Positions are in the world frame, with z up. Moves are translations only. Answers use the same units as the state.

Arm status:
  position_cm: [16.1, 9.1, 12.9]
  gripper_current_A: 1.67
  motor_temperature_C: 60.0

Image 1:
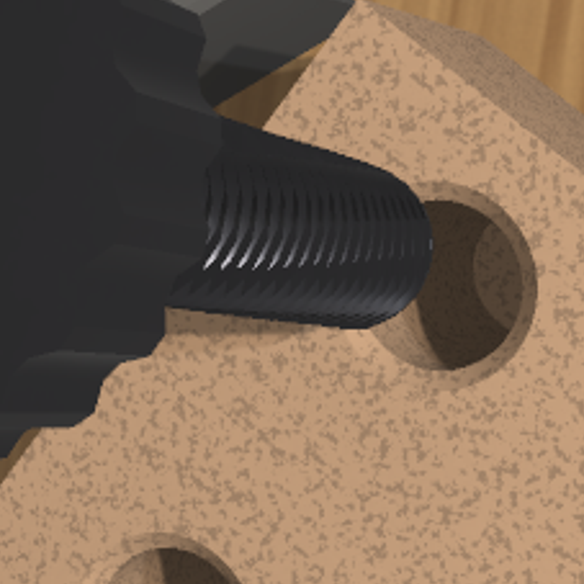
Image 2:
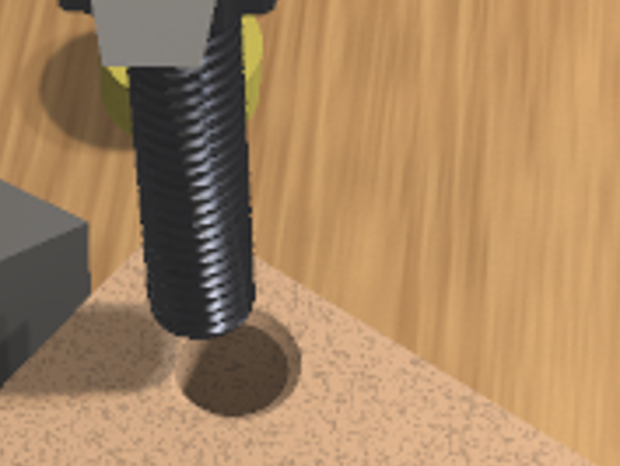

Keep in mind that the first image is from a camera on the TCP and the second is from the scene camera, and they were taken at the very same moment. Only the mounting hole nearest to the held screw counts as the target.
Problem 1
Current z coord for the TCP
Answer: 12.9 cm
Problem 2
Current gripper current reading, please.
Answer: 1.67 A
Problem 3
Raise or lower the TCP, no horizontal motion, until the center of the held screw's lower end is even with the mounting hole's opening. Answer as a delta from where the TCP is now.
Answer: [0.0, 0.0, -1.0]
